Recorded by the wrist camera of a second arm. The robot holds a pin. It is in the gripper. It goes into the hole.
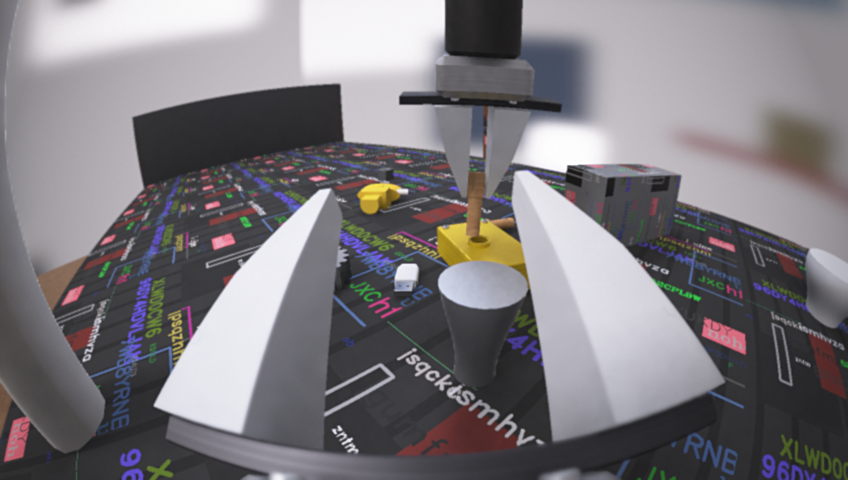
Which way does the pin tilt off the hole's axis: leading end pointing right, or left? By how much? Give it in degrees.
Left, 2°
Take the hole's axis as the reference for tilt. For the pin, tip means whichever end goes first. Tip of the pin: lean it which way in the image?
Right
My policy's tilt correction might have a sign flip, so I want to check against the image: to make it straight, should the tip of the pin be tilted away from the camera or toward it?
The tip should be tilted away from the camera.
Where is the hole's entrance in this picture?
[479, 239]
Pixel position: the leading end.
[472, 235]
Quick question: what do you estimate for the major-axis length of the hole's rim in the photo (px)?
17 px
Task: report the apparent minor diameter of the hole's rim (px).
7 px
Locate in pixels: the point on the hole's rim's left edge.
[470, 238]
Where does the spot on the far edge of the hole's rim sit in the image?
[479, 235]
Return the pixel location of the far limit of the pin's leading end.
[472, 233]
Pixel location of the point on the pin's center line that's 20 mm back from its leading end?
[474, 208]
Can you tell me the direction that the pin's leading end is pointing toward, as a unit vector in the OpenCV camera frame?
[-0.04, 0.98, 0.22]
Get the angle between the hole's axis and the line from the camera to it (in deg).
66°
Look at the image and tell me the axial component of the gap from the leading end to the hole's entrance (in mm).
4.0 mm
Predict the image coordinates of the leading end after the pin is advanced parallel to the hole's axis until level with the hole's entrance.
[472, 240]
